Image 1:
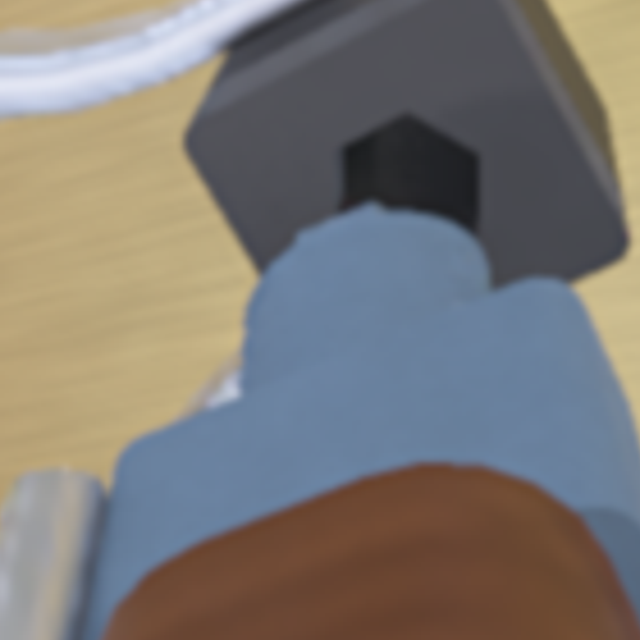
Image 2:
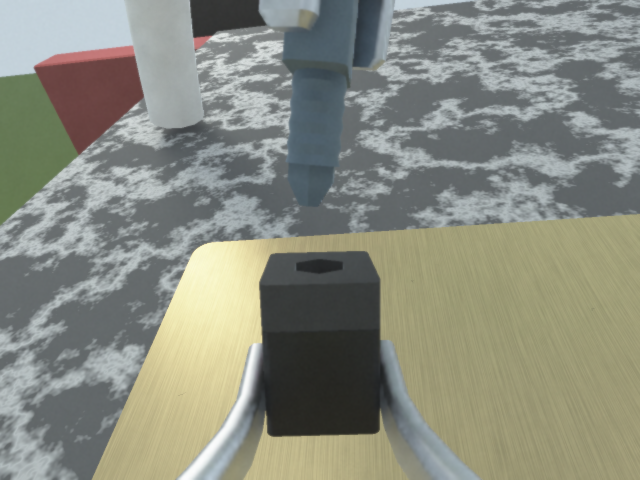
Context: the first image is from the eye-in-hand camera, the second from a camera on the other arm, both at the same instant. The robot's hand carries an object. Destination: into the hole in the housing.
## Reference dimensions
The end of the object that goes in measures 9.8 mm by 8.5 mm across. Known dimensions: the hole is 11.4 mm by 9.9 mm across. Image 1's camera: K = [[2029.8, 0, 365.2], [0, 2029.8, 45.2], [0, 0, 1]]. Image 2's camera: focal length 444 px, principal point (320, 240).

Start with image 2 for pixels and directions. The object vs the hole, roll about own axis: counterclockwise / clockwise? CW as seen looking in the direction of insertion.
Clockwise
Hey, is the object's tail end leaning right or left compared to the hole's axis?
Right
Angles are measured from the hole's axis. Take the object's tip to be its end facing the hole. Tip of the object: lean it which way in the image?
Right
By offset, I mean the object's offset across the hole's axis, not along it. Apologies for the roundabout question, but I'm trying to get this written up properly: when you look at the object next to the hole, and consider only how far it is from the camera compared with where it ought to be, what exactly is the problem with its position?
It's too close to the camera
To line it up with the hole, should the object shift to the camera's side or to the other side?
the other side
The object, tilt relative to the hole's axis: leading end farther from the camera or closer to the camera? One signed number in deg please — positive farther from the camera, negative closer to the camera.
-2
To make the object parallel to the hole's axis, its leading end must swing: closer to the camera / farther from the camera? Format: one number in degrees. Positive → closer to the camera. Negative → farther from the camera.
-2
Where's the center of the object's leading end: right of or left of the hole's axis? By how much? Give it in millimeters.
1.7 mm left
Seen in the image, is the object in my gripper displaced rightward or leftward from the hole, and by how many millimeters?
Leftward, 1.7 mm
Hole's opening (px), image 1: (406, 192)
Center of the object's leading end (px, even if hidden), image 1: (362, 244)
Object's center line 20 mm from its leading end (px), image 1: (370, 406)
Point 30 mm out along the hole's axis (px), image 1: (380, 371)
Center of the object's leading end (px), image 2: (309, 205)
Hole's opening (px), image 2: (319, 265)
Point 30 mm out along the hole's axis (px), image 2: (315, 113)
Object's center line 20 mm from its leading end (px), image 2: (318, 99)
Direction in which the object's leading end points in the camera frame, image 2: [-0.09, 0.98, 0.18]
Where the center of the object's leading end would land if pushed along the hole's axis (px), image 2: (310, 268)
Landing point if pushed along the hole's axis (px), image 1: (375, 180)
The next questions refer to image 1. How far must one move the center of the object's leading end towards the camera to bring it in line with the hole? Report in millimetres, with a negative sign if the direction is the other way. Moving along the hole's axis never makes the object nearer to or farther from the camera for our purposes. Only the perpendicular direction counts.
-0.5
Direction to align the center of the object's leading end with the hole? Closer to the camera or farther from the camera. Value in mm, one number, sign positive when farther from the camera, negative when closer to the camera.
0.5
